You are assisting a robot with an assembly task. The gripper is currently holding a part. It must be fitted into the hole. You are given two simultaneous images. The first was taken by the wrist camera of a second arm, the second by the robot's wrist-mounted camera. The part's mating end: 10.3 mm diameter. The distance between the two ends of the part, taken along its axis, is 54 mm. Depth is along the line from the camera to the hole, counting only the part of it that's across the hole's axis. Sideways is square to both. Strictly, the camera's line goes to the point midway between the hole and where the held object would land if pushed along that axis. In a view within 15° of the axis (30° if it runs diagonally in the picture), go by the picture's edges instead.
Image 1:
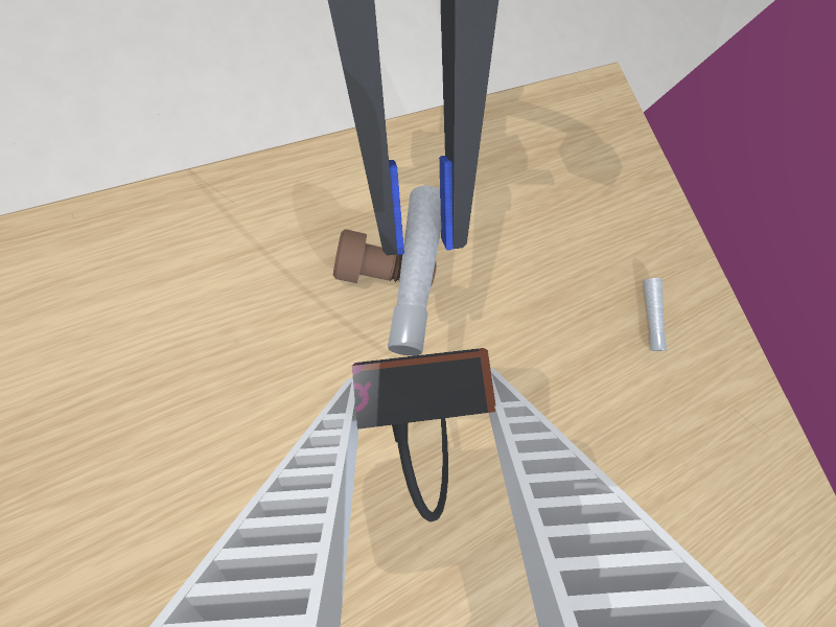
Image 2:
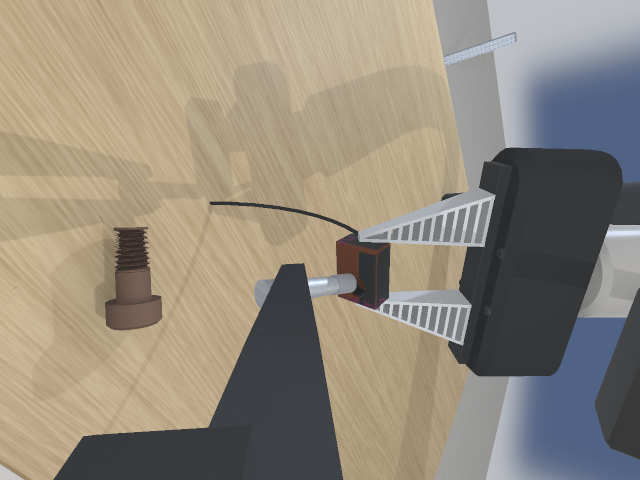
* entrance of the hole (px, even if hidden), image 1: (393, 360)
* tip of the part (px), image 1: (404, 350)
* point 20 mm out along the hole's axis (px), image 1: (385, 290)
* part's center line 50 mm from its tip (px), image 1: (426, 208)
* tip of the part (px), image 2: (350, 282)
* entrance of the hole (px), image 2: (355, 287)
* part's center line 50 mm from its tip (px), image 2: (269, 293)
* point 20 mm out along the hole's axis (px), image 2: (333, 304)
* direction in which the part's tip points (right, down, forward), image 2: [0.77, -0.01, 0.64]
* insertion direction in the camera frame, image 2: [0.63, -0.31, 0.72]
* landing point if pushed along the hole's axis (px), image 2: (352, 281)
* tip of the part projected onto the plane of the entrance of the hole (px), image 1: (405, 358)

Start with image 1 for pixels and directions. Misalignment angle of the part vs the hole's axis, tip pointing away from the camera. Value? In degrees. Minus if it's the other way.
-13

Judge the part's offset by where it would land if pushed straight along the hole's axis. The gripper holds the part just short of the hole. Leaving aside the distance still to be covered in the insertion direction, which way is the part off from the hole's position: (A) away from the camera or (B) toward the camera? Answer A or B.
A

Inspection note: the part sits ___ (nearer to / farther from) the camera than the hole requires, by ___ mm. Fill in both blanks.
Farther from, 1.8 mm

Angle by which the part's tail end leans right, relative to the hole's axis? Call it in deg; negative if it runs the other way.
15

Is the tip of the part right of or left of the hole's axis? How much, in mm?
right, 3.6 mm

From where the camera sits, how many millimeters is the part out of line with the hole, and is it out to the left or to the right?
3.6 mm, to the right

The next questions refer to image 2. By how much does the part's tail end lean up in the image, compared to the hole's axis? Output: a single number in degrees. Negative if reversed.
20

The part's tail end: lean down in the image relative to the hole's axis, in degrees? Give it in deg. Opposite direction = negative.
-20
